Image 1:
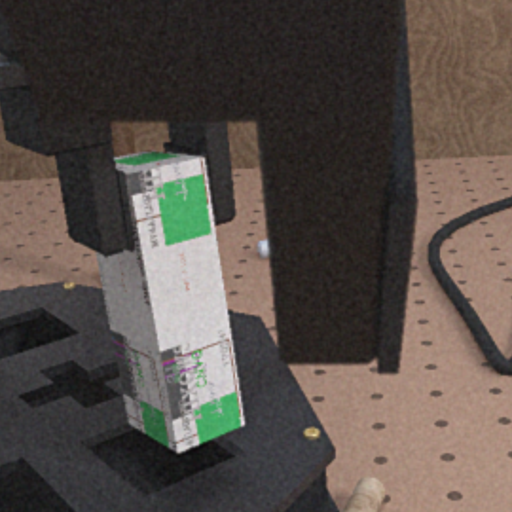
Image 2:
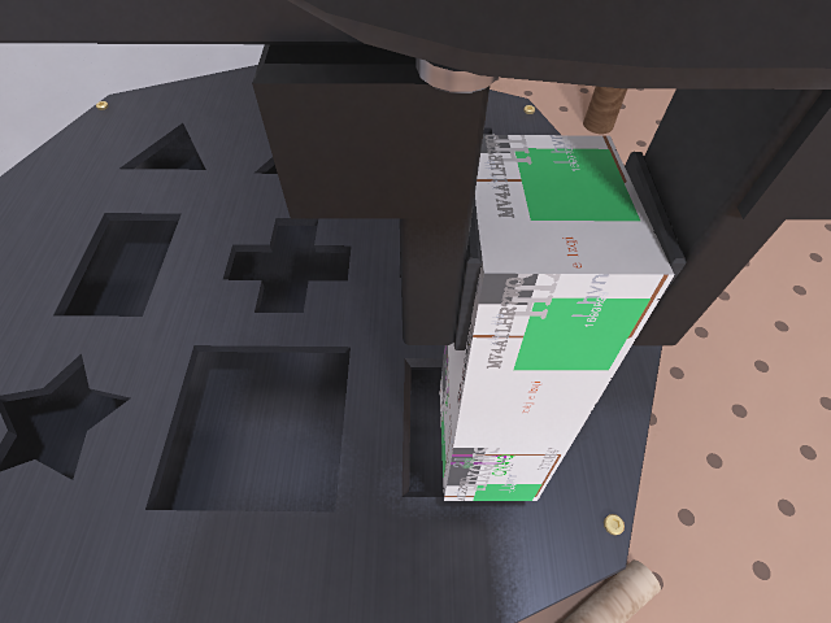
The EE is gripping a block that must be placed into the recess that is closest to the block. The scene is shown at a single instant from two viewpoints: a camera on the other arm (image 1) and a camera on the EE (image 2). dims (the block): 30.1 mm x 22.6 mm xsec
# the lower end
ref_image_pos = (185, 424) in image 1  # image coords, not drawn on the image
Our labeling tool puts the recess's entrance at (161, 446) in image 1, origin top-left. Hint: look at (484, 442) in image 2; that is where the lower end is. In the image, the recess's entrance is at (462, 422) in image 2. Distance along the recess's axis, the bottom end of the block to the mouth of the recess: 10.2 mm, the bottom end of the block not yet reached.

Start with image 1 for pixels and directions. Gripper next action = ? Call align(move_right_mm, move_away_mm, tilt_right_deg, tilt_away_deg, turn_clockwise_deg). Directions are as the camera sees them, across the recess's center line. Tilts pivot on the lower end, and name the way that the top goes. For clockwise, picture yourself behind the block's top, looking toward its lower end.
align(-8.2, 6.7, 2, -5, 1)
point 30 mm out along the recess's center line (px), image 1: (148, 359)
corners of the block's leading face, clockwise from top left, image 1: (128, 423), (192, 398), (244, 424), (178, 453)
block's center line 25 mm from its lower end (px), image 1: (172, 346)
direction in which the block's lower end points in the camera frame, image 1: [0.10, 0.94, 0.32]
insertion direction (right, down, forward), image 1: [0.05, 0.92, 0.39]
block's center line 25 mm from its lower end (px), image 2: (498, 394)
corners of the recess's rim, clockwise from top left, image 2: (410, 363), (508, 364), (522, 490), (409, 489)
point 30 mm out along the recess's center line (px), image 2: (473, 375)
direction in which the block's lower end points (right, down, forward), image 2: [-0.01, 0.63, 0.77]
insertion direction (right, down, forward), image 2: [-0.01, 0.56, 0.83]
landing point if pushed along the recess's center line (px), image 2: (480, 455)
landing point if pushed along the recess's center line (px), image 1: (189, 453)
